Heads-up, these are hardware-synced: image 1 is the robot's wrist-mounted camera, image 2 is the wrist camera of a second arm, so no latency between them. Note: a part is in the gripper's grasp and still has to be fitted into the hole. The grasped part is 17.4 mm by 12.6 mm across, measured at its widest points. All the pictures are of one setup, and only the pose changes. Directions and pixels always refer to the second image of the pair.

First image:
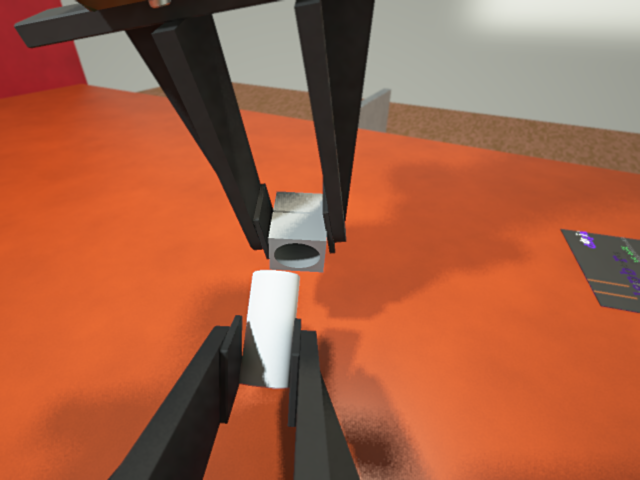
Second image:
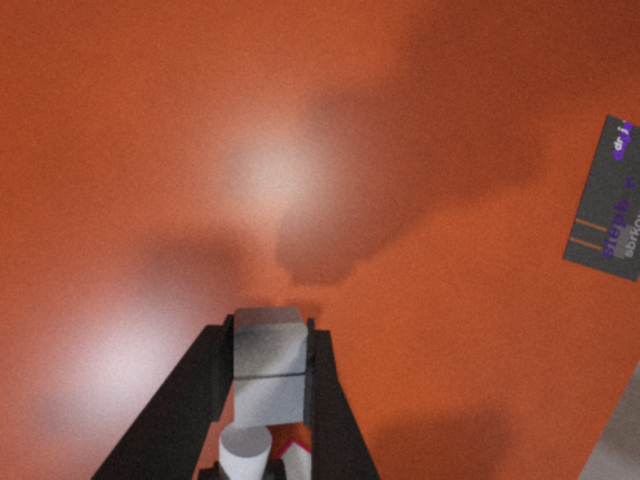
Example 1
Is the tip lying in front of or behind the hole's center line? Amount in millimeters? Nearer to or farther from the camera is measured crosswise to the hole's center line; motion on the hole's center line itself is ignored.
1 mm in front
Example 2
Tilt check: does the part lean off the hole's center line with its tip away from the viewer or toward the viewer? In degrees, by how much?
31° toward
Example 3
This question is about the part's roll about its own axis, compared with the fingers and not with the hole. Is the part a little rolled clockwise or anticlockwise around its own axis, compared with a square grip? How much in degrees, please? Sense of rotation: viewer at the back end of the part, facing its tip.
12° anticlockwise
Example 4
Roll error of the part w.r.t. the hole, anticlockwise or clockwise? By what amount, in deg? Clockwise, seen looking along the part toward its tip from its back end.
12° anticlockwise
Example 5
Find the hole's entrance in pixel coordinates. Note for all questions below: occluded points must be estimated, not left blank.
(267, 407)

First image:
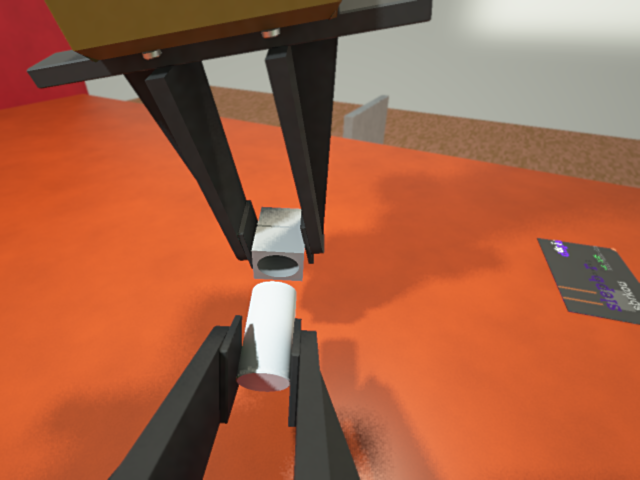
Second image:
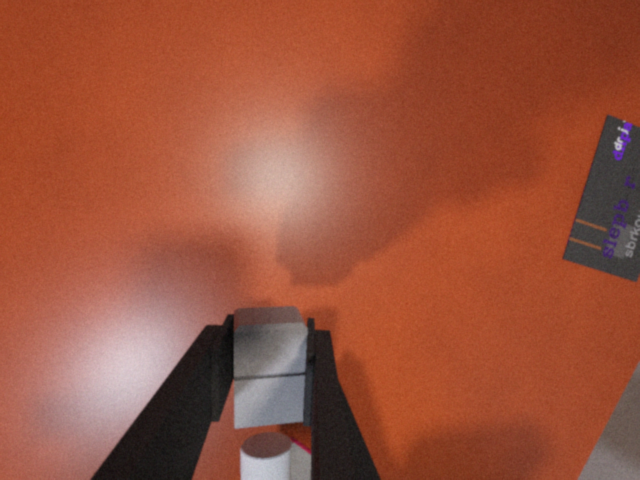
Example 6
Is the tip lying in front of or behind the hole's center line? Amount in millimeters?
0 mm
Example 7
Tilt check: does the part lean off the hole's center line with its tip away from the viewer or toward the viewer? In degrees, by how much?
0°
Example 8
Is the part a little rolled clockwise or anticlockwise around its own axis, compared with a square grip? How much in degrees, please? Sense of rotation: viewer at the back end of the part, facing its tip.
0°
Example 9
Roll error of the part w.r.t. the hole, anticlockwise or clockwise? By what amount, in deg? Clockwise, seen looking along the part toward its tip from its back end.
0°
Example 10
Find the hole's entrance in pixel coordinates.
(267, 407)

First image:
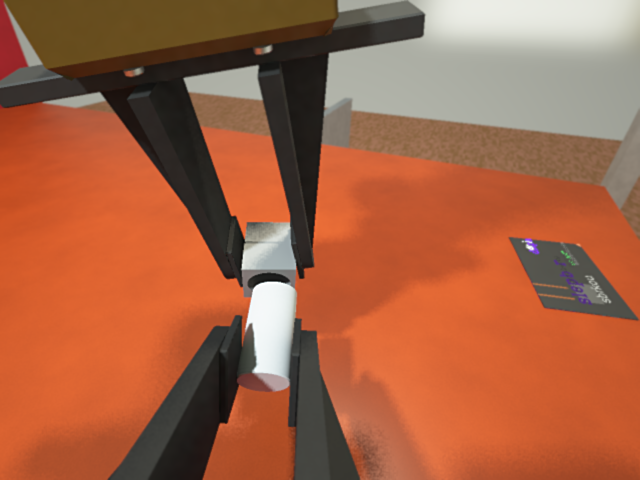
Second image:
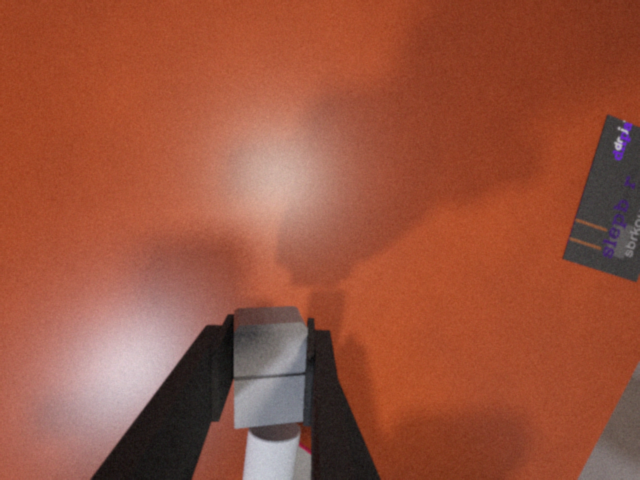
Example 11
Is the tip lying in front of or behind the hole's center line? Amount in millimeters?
2 mm in front
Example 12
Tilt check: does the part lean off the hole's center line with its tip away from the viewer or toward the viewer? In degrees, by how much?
0°
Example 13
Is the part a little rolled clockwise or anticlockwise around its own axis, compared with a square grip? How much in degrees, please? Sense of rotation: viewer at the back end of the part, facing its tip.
0°
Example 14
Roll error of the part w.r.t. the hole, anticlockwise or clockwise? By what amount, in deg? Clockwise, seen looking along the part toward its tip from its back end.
1° anticlockwise
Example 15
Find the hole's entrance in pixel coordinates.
(267, 407)

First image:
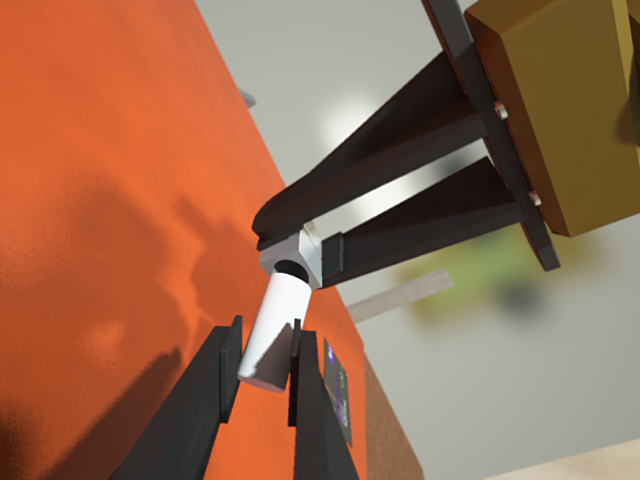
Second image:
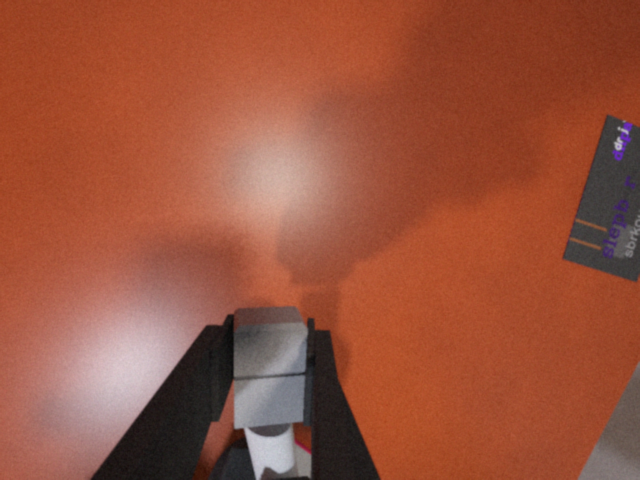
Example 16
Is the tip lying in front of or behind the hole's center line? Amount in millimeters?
0 mm
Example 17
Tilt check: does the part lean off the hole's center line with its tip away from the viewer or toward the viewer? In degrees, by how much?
18° toward
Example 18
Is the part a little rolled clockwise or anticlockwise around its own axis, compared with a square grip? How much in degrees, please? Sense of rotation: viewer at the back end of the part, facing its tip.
28° clockwise
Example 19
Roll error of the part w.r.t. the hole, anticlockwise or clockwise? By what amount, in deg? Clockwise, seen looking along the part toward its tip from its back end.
33° anticlockwise
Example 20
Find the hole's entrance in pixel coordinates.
(267, 407)

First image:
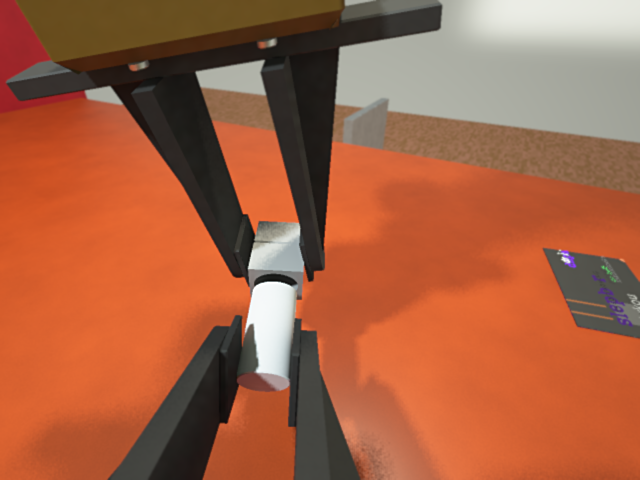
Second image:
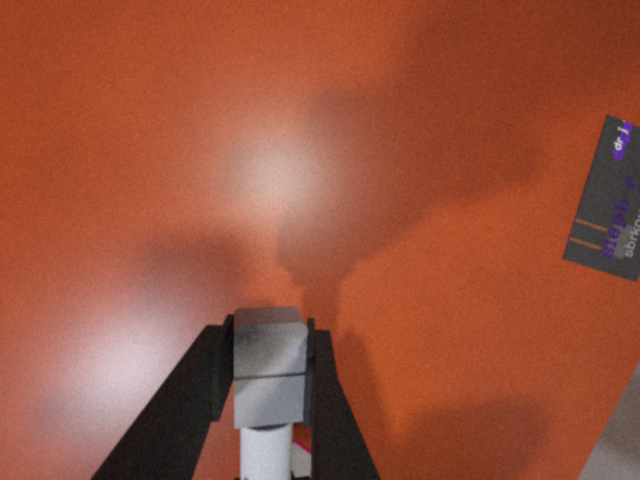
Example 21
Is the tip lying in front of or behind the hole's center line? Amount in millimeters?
0 mm
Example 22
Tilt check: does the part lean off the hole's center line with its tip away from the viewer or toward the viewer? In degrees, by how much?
0°
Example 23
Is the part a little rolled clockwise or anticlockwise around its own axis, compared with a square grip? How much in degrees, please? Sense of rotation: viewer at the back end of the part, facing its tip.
0°
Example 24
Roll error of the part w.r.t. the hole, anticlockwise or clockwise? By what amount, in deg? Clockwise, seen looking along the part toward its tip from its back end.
0°
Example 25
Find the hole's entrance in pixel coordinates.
(267, 407)
